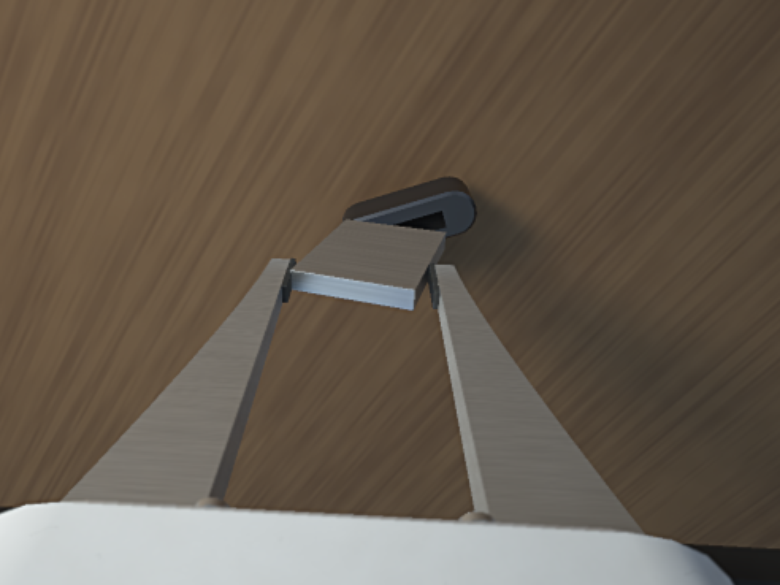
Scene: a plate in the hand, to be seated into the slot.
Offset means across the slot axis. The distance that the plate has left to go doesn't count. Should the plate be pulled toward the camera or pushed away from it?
pushed
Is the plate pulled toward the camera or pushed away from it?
pulled
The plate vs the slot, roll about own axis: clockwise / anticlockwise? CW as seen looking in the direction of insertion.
clockwise
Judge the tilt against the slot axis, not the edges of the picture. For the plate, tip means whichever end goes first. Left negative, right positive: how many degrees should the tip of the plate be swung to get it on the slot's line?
-15°
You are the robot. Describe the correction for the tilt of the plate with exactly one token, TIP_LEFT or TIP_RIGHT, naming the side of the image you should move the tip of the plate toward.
TIP_LEFT
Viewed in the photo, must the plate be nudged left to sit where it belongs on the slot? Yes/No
No
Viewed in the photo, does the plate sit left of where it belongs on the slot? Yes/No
Yes
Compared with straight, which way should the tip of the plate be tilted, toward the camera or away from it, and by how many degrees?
Toward the camera, 4°
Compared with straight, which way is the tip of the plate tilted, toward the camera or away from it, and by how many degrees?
Away from the camera, 4°
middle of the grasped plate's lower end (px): (394, 233)
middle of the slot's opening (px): (398, 232)
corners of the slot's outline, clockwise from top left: (351, 236), (442, 210), (446, 227), (356, 252)
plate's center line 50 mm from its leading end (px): (351, 287)
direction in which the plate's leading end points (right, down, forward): [0.32, -0.38, 0.87]
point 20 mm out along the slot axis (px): (400, 251)
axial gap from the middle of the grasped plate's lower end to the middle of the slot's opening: 24.9 mm
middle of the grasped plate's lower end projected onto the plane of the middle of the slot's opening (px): (392, 211)
